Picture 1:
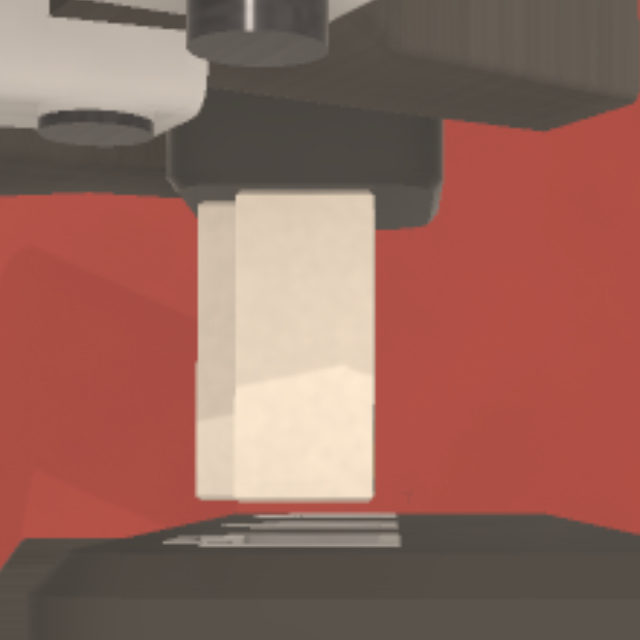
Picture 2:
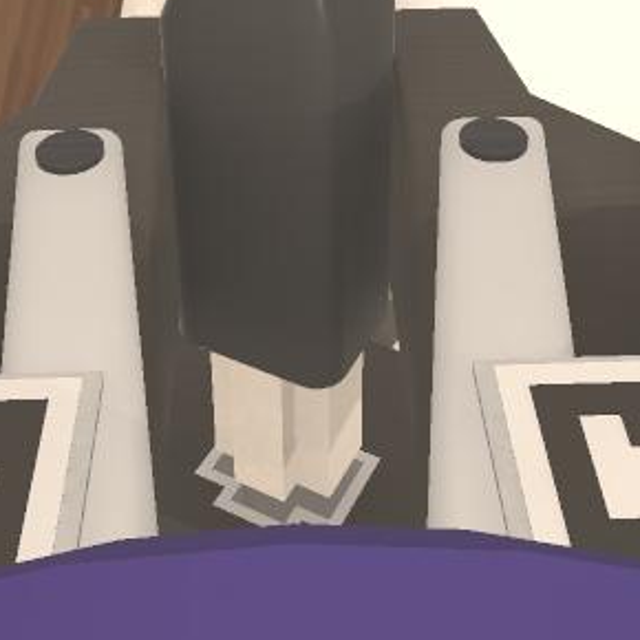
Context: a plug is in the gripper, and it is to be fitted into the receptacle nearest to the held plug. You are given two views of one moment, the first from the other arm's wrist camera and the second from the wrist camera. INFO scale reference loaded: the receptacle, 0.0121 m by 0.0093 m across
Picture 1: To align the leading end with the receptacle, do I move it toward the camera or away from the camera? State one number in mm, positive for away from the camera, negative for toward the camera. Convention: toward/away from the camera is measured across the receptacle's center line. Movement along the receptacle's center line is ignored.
0

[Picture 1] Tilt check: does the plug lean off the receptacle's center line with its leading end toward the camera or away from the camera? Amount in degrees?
0°
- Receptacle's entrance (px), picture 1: [307, 539]
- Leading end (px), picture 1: [309, 500]
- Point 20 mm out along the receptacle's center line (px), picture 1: [308, 151]
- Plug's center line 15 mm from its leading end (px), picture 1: [310, 208]
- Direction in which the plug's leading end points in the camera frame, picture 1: [0.00, 1.00, -0.04]
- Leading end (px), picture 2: [289, 449]
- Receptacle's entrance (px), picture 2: [287, 465]
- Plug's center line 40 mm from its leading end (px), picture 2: [280, 71]
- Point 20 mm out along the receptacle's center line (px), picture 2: [283, 293]
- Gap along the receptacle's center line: 2 mm
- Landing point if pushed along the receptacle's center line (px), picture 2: [289, 465]
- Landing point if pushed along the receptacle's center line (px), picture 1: [309, 539]

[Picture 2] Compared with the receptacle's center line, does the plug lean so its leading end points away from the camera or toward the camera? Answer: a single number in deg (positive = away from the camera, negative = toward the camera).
0
